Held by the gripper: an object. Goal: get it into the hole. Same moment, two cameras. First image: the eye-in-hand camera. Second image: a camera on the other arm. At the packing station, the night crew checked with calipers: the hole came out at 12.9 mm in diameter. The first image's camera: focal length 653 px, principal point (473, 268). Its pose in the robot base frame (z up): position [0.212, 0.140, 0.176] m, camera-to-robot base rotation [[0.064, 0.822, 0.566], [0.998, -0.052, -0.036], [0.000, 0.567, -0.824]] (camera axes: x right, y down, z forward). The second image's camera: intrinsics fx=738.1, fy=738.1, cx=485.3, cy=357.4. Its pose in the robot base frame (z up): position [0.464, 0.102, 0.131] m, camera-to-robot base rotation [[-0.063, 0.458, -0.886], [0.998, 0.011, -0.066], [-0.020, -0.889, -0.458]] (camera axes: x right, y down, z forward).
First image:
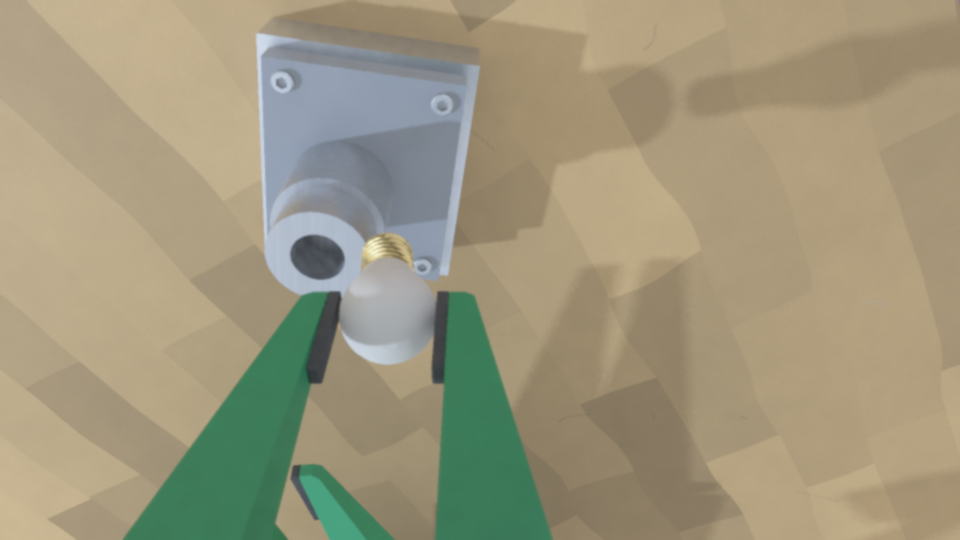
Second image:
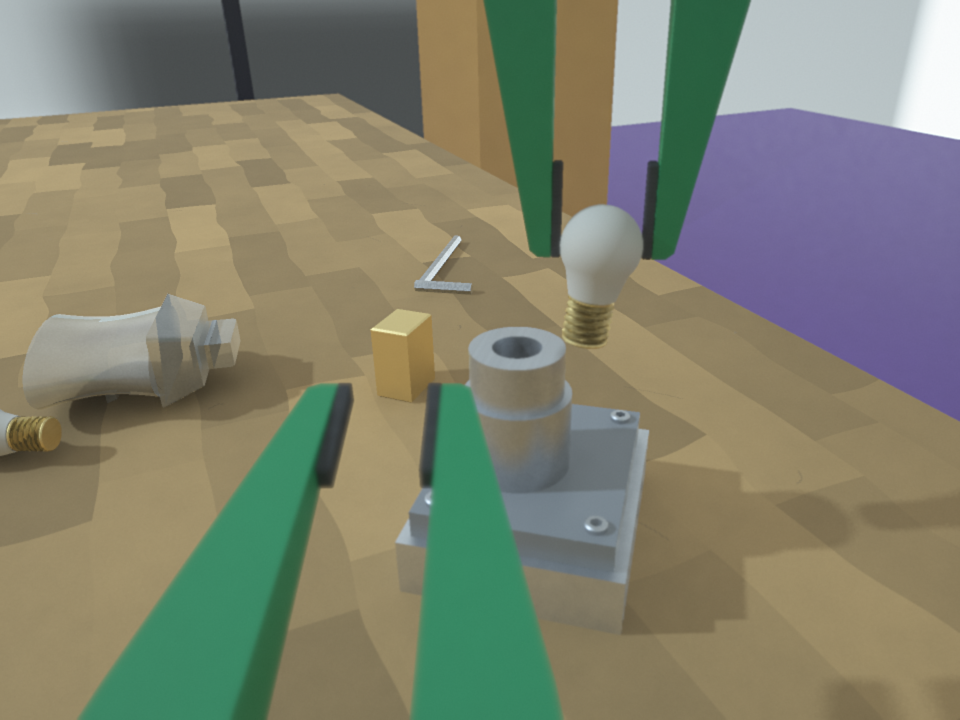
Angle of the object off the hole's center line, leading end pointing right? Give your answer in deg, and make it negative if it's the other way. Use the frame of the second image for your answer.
-7
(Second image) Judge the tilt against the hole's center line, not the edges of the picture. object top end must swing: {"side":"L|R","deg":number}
{"side":"L","deg":7}
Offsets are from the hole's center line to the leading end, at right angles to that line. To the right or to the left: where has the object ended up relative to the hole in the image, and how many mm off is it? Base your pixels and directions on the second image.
To the right, 17 mm
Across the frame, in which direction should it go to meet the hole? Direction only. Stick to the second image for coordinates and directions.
left
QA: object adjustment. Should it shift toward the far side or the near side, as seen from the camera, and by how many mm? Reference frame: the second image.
Near side, 2 mm
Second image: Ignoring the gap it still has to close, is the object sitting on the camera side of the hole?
No
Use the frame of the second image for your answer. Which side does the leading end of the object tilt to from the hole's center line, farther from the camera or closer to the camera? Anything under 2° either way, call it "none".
closer
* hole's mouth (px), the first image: (317, 257)
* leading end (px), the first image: (387, 253)
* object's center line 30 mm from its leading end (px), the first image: (389, 330)
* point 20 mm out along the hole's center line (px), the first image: (299, 310)
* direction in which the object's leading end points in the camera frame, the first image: [-0.13, -0.52, 0.85]
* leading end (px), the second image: (584, 340)
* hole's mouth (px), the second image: (517, 347)
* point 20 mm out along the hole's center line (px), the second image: (517, 273)
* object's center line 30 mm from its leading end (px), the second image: (605, 224)
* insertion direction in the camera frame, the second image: [0.02, 0.89, 0.46]
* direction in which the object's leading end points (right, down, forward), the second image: [-0.11, 0.90, 0.42]
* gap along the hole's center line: 2 mm
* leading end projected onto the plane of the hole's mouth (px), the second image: (583, 345)
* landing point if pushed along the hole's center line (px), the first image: (388, 249)
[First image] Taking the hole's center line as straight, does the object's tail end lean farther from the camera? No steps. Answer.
no
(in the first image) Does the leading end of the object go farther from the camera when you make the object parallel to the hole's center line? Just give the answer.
no
